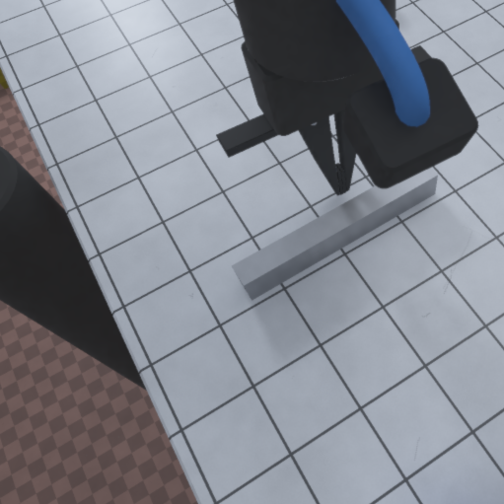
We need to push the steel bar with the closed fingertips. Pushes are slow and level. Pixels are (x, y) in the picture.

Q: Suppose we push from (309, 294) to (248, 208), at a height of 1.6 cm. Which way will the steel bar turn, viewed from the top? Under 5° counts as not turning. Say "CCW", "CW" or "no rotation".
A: CW
